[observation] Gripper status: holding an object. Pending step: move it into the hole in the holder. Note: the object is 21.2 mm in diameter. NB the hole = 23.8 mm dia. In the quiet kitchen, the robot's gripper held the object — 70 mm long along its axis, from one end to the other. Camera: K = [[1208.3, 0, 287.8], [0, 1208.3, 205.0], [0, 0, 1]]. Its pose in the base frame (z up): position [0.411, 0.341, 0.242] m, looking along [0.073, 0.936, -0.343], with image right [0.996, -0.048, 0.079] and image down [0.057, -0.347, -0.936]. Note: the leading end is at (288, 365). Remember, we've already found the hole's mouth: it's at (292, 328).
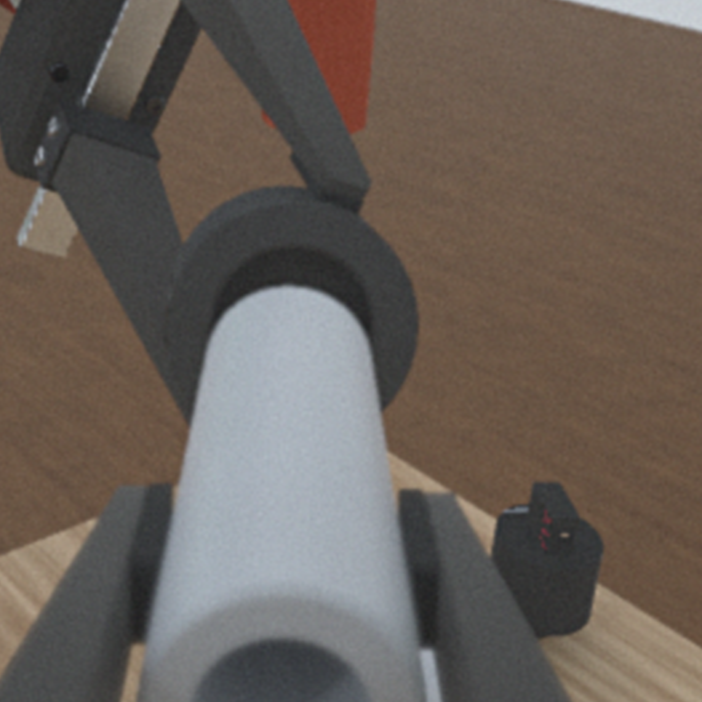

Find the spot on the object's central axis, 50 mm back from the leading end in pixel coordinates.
(284, 570)
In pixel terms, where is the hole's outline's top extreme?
(292, 248)
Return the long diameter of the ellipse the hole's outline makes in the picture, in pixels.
161 px
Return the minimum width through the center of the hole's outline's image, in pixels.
157 px
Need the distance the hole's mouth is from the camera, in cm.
17.9 cm
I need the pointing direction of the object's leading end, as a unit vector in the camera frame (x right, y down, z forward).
[0.01, -0.23, 0.97]
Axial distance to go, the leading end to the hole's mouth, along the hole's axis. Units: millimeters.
Can't tell exactly when looking along the axis: probably 18 to 37 mm. A side view would help.
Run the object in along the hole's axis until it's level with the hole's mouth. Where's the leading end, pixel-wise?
(278, 328)
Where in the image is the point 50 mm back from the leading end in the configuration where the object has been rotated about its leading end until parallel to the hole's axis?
(326, 507)
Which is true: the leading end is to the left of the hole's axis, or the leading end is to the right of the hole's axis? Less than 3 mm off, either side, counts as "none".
none
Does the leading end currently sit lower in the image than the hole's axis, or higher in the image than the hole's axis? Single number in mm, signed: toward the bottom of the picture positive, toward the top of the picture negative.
-0.1
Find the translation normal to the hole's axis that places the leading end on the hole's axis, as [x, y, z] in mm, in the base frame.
[2.1, 0.0, 0.1]
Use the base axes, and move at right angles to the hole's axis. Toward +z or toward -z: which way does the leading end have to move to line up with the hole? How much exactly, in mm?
+z, 0.1 mm
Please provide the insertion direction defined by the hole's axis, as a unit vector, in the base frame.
[0.00, 0.97, -0.24]
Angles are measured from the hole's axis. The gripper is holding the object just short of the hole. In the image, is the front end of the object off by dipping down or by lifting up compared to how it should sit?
up
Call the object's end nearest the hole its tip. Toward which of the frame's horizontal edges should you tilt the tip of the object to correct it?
Toward the bottom edge
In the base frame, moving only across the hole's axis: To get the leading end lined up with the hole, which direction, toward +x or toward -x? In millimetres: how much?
+x, 2.1 mm
